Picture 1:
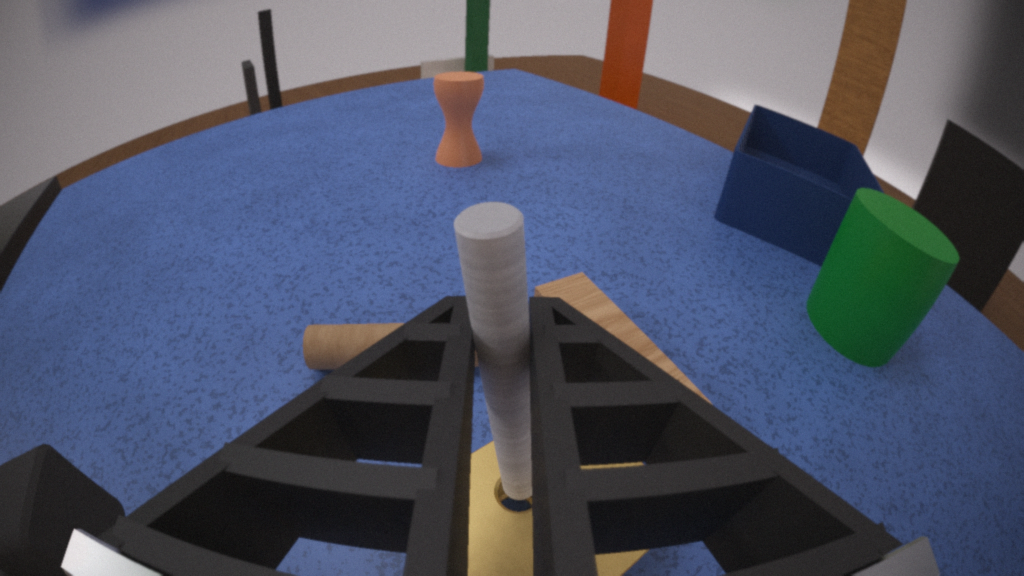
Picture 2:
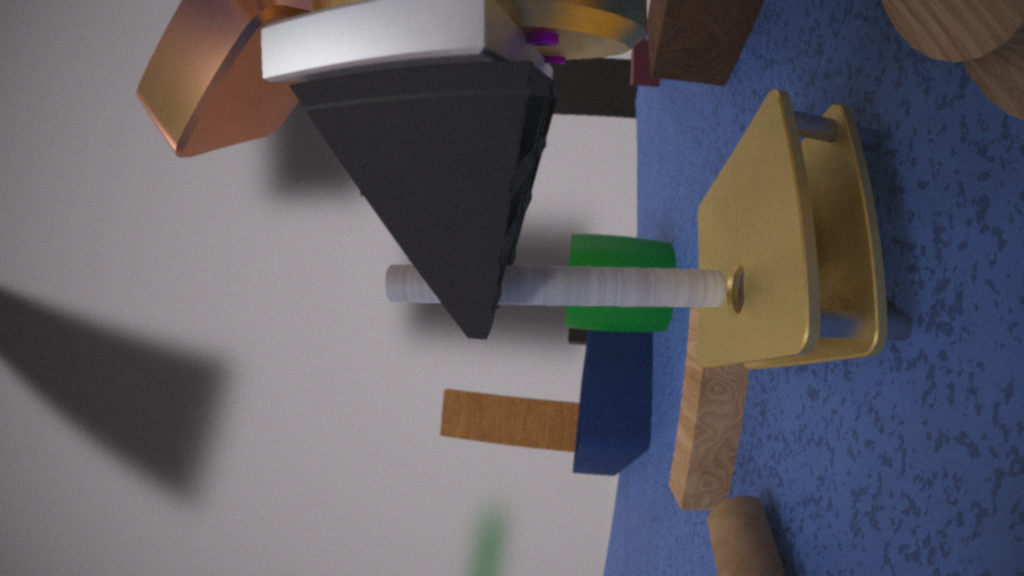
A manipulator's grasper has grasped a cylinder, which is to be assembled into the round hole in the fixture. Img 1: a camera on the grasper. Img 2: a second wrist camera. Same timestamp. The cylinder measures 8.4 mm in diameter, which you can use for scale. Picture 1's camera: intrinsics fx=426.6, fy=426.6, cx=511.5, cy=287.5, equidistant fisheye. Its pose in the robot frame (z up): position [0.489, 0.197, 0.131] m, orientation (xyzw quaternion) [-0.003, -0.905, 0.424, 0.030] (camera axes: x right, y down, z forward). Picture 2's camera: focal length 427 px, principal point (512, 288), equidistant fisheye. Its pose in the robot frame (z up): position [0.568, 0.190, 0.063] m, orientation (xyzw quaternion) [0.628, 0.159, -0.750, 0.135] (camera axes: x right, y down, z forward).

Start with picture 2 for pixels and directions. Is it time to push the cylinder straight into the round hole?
Not yet. Tilt the cylinder's back end 2.9° toward the top of the picture and 6.0° further from the camera, pivoting on its tip. Then slide it straight in.
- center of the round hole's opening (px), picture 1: (518, 491)
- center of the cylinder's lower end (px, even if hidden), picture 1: (519, 485)
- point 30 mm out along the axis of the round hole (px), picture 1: (528, 433)
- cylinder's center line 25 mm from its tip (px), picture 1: (513, 435)
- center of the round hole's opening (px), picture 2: (735, 289)
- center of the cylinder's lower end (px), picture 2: (719, 288)
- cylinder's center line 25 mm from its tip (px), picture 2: (614, 286)
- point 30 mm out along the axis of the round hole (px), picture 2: (608, 280)
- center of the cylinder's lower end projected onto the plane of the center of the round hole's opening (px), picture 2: (735, 289)
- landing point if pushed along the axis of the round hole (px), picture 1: (518, 491)
